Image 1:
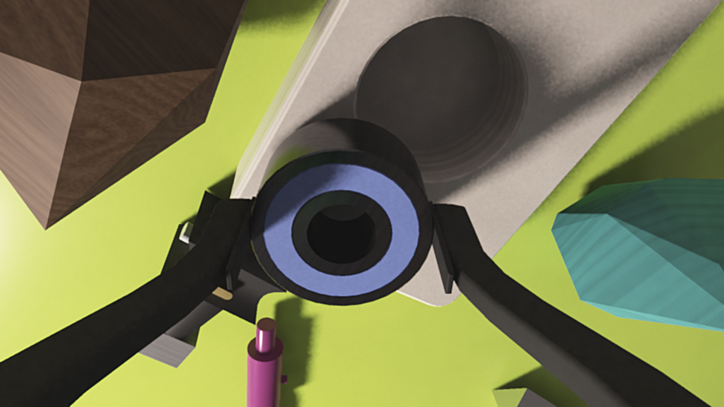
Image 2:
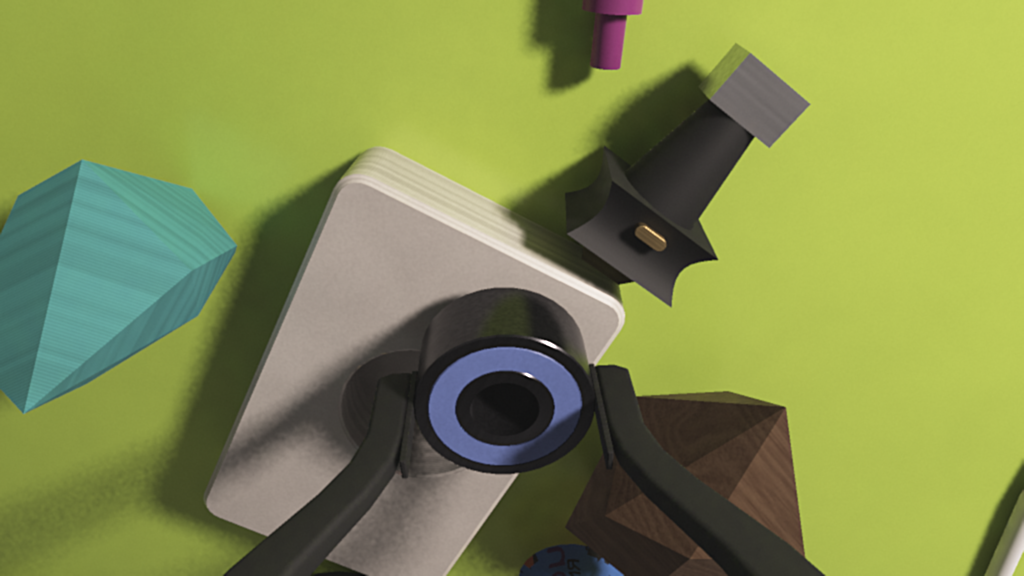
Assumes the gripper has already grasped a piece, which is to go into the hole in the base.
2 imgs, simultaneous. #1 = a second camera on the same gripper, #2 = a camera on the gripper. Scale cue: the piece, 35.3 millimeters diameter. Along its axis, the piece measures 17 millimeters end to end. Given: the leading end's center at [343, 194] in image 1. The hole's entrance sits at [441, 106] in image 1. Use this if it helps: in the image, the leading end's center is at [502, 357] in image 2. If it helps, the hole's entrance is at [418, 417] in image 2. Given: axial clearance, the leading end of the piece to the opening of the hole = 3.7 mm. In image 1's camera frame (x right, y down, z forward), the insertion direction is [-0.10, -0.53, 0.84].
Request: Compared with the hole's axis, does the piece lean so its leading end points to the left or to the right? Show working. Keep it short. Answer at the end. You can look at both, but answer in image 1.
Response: Leading end at [343, 194]
10 mm back along its center line: [342, 217]
If it were straight, that would be at [346, 219]
The difference has a component of 2.7 px to the left
At about 4.86 px/mm, that's 2.7 / 4.86 = 0.6 mm
Its rear end leans asin(0.6 / 10) = 3° that way, so its leading end points to the right
Answer: Right

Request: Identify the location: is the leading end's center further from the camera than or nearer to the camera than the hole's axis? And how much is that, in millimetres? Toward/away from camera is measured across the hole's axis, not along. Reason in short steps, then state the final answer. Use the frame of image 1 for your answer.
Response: Image 1: leading end at [343, 194], hole at [441, 106]
Image 2: leading end at [502, 357], hole at [418, 417]
Let g be the gap along the axis, d the offset away from image 1's camera, and s the offset to the right in image 1
s ≈ -26.3 mm
In image 1 it looks 3.8 mm out along the axis: 0.43 g + 0.87 d + 0.25 s = 3.8
In image 2 it looks -16.5 mm out along the axis: 0.64 g - 0.61 d + 0.48 s = -16.5
Solving: g = 3.6 mm, d = 10.1 mm
Answer: 10.1 mm further

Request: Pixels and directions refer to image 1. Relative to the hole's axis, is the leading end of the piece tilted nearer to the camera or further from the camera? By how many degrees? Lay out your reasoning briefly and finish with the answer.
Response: If it were straight, the piece would be seen about 31° from end-on
It's seen about 27° from end-on
Its rear end leans 31 - 27 = 4° nearer to the camera, so its leading end points further from the camera
Answer: 4 degrees further

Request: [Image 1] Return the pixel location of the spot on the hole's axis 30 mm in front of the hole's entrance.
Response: [485, 173]

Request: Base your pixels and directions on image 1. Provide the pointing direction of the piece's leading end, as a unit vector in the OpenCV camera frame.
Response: [-0.02, -0.47, 0.88]

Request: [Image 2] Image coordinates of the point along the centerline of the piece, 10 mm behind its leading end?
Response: [504, 387]

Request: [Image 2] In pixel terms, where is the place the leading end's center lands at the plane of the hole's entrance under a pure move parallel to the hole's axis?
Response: [503, 348]

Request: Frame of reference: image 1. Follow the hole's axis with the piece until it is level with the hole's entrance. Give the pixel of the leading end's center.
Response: [341, 186]
